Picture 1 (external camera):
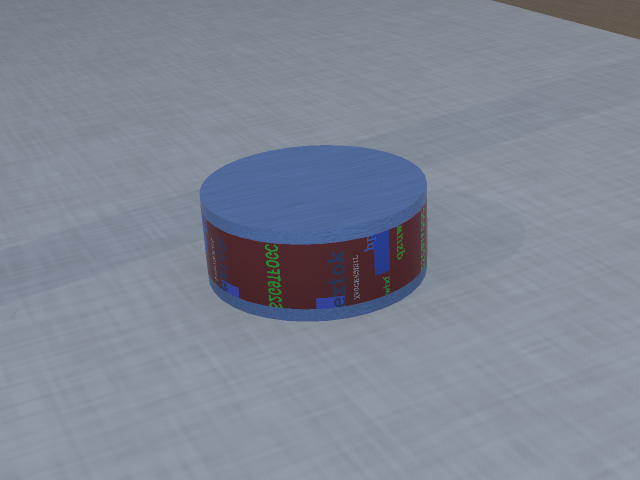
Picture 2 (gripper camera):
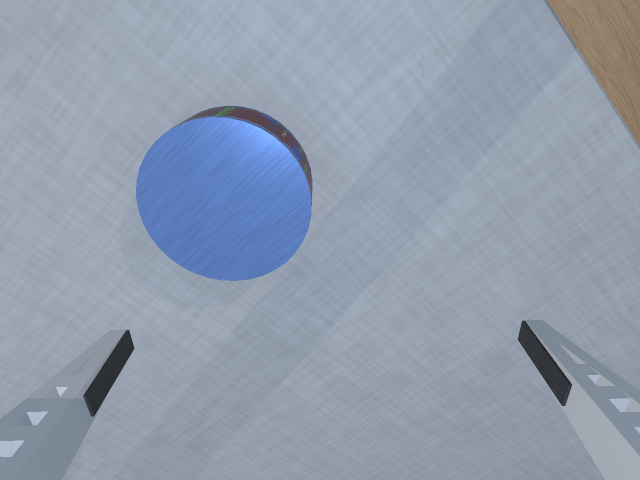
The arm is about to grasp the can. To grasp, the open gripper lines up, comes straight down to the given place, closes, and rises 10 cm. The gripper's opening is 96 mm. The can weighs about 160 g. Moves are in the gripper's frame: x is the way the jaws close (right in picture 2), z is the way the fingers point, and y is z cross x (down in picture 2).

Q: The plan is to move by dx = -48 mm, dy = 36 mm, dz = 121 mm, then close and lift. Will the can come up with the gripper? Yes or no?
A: No

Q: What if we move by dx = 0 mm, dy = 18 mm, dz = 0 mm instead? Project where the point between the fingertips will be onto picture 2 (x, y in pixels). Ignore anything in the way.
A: (326, 389)

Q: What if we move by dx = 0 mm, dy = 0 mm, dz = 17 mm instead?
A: (324, 295)

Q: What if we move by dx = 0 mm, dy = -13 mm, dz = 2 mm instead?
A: (323, 283)

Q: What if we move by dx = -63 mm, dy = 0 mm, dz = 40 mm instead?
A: (135, 261)

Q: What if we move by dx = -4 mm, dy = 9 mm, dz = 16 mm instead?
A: (309, 325)

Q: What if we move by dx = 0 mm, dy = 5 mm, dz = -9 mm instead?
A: (326, 374)

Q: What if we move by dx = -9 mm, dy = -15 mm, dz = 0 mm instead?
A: (287, 284)

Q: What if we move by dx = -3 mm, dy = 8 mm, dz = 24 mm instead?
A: (314, 303)
